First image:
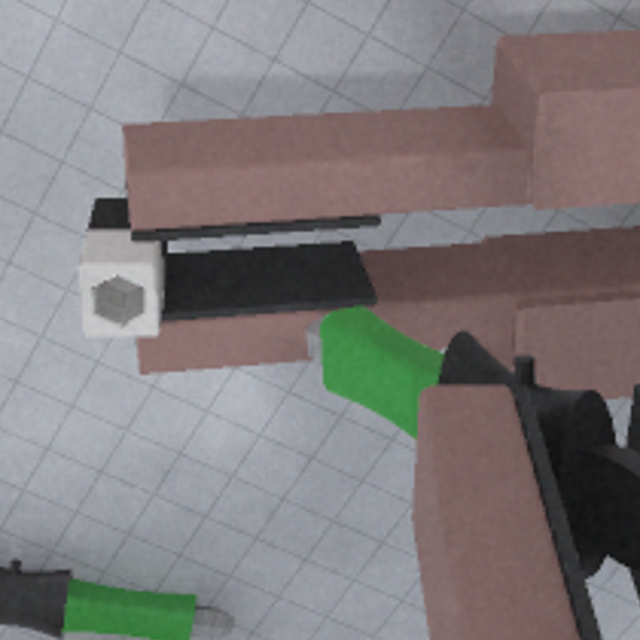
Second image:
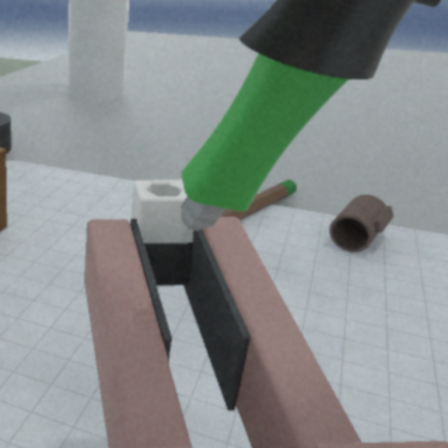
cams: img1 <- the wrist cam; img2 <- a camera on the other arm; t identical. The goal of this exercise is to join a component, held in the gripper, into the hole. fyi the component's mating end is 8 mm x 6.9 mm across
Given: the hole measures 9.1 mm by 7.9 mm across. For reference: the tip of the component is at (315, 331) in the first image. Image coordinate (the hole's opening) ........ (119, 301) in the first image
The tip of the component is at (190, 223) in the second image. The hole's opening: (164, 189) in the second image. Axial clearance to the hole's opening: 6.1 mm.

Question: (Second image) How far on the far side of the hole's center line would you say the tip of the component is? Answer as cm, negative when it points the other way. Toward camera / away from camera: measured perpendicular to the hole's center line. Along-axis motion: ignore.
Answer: -2.98
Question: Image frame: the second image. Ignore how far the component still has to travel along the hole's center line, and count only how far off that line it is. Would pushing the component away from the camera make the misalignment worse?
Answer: No
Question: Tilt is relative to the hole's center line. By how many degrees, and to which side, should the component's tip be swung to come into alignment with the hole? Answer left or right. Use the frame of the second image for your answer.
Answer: 20 degrees, right
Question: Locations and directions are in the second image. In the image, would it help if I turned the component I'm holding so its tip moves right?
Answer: Yes
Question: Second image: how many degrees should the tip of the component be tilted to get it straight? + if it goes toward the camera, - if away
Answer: +21°
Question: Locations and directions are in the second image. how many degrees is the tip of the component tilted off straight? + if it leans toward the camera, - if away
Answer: -21°
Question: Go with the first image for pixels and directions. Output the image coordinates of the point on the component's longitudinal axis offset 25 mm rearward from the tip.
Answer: (397, 378)
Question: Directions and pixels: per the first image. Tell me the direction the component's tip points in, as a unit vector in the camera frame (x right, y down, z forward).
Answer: [-0.46, -0.20, 0.86]
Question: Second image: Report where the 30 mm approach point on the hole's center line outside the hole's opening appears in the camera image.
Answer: (172, 67)
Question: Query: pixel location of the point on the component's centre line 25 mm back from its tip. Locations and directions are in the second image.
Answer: (253, 134)
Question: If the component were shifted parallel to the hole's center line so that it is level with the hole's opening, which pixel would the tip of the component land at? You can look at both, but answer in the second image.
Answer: (188, 251)
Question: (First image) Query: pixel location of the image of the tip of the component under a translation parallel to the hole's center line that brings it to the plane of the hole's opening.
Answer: (314, 311)
